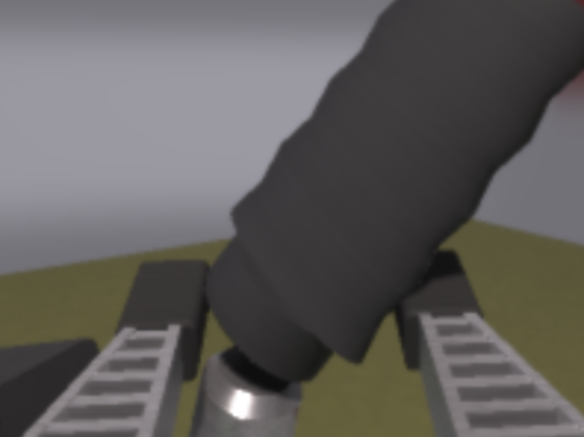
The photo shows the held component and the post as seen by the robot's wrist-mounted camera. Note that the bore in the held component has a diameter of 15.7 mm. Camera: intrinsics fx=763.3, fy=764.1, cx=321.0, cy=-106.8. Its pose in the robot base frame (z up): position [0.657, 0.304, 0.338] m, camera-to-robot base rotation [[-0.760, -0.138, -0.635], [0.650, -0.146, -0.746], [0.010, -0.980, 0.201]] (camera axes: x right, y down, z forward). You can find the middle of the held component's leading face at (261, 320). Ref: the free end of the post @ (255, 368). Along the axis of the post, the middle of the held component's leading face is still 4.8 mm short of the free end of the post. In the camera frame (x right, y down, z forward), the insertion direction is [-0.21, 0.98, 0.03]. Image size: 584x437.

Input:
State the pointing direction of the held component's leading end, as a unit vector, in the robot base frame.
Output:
[0.35, -0.51, -0.78]

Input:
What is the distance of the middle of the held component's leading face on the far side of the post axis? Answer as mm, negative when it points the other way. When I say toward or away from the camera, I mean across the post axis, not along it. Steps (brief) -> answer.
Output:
Leading end at (261, 320), post at (255, 368)
Gap along the axis ≈ 4.8 mm
Pushed straight on, it lands at (255, 350)
Its miss has a component of 17.7 px away from the camera
Scale that way ≈ 4.26 px/mm
Offset = 17.7 / 4.26 = 4.2 mm
So: 4.2

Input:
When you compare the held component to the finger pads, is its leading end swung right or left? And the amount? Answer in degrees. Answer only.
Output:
Left, 38°

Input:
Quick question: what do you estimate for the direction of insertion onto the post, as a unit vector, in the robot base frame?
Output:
[0.00, -0.30, -0.95]

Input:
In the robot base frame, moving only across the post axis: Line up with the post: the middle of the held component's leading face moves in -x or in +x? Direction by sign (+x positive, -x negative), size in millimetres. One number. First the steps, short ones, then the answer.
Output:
Move right ≈ 0.5 mm, along [-0.74, 0.64, -0.20]
Move away from the camera ≈ -4.2 mm, along [-0.67, -0.71, 0.23]
x: 0.5 × -0.74 + -4.2 × -0.67 = 2.4 mm
So: 2.4

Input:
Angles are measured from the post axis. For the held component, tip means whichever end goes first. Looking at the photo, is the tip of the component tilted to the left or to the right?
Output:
To the left.

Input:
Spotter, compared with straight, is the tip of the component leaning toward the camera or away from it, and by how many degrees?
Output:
Toward the camera, 3°

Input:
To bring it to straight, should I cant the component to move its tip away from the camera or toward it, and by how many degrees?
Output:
Tip away from the camera, 3°

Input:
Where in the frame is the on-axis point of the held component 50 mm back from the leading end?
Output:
(457, 63)

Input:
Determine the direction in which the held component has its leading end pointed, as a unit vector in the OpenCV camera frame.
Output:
[-0.61, 0.80, 0.00]

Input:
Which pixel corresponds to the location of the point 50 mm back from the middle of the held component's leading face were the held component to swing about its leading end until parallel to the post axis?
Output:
(328, 5)

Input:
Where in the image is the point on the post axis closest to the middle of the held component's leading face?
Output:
(261, 337)
